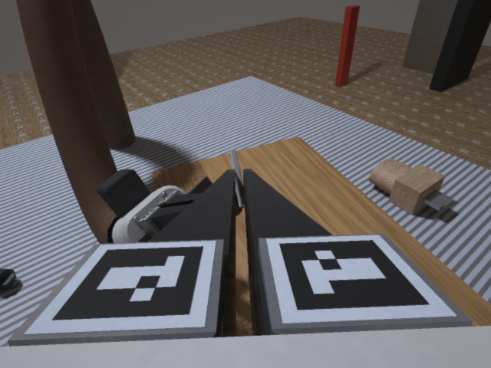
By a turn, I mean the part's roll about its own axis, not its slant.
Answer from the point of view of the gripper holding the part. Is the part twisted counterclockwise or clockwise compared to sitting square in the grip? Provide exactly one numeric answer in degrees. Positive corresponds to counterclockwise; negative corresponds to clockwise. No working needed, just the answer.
9
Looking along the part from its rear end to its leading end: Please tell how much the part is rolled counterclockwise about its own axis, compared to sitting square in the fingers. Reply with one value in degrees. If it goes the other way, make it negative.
9
